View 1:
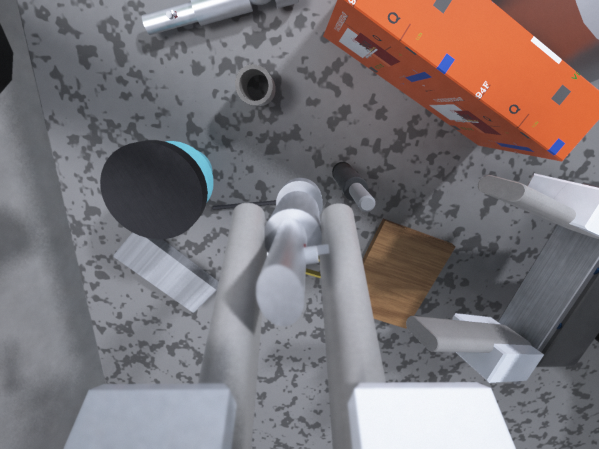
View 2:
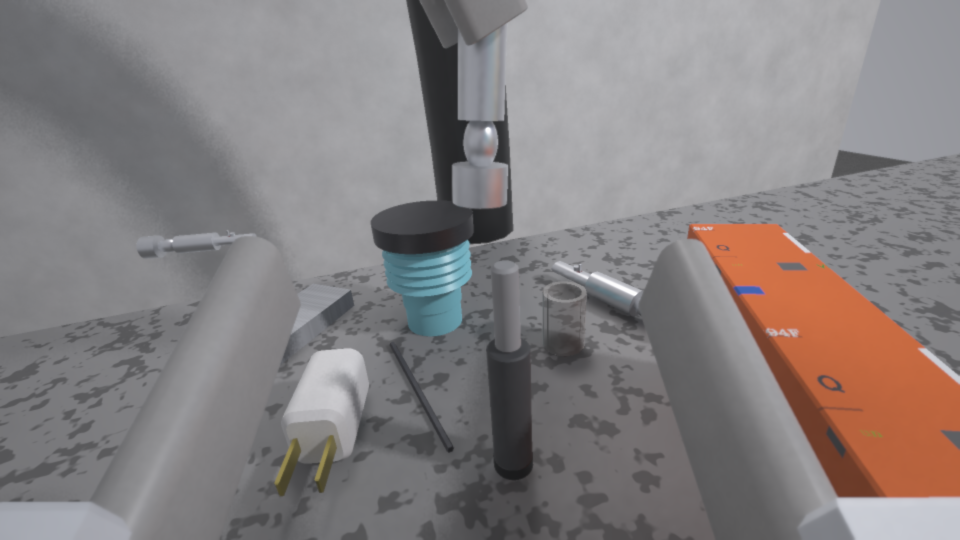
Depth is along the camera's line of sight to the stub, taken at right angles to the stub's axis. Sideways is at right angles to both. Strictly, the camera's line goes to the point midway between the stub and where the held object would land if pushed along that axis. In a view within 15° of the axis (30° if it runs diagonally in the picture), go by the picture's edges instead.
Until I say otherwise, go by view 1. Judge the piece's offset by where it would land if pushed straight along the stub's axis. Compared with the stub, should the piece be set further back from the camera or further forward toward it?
Further back

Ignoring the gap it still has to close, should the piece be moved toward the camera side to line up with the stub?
No

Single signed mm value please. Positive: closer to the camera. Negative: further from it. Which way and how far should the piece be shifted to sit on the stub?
-17.8

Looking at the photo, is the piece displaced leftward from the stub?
Yes

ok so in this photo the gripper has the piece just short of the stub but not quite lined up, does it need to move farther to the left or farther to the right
farther to the right

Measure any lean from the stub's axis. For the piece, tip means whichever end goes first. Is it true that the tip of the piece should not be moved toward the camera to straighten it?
No
